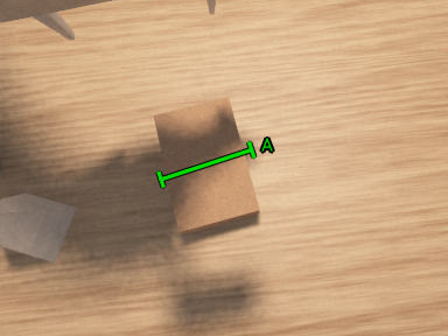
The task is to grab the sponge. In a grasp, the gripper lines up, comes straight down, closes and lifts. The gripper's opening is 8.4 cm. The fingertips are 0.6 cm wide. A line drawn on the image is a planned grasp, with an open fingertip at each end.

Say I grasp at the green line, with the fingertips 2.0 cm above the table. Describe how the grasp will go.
It's held firmly, and lifts cleanly.
